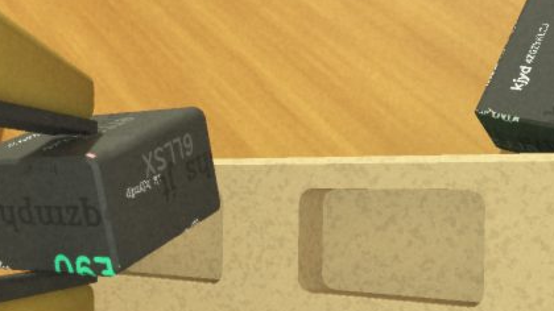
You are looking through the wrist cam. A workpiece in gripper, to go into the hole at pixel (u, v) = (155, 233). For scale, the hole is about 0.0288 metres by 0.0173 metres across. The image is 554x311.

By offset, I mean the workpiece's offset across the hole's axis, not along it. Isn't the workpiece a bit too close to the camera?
Yes

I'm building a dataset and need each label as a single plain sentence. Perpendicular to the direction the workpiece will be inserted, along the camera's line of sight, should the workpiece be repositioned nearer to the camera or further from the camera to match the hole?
It should be repositioned further from the camera.

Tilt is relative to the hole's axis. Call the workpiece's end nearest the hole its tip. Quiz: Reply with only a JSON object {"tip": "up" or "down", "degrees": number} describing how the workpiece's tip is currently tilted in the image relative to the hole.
{"tip": "up", "degrees": 18}

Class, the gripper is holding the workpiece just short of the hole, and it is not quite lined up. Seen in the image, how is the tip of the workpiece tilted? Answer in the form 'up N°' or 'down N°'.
up 18°

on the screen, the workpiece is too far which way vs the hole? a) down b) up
b

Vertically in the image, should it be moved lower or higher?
Lower

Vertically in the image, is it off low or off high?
High
